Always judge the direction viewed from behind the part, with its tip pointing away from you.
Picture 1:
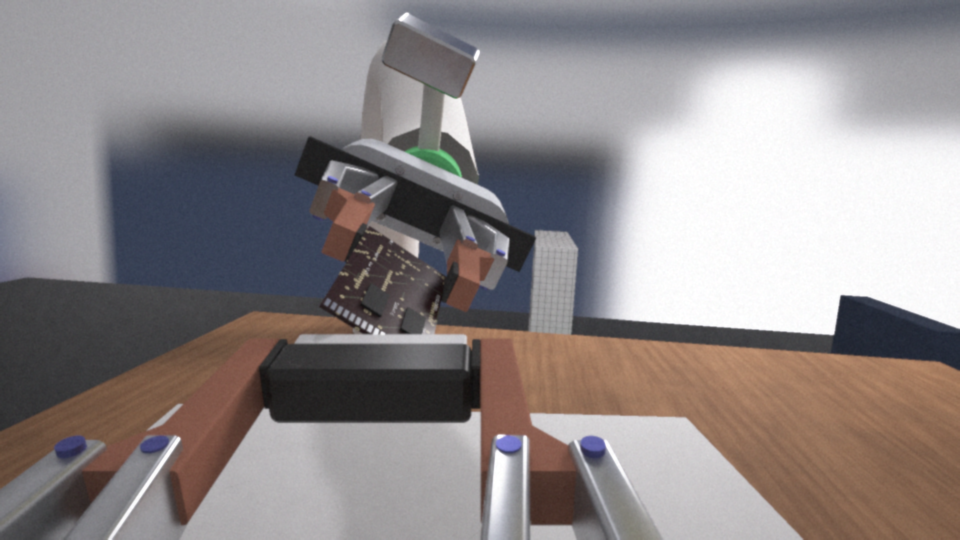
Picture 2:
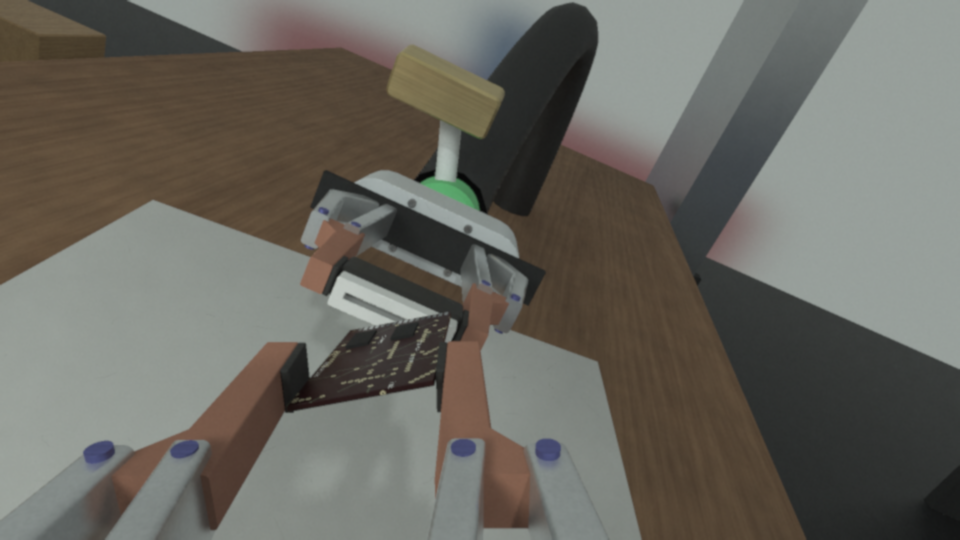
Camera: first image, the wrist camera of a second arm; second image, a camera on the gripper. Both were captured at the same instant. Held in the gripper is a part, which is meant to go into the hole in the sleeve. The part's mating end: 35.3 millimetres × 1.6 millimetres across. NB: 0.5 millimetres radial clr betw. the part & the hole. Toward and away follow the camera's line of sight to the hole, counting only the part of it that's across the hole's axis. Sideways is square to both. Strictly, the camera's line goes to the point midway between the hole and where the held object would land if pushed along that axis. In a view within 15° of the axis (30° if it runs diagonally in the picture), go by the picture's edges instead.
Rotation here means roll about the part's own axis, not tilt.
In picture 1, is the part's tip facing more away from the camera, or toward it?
toward

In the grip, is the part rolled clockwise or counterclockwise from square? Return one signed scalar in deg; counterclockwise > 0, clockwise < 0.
11
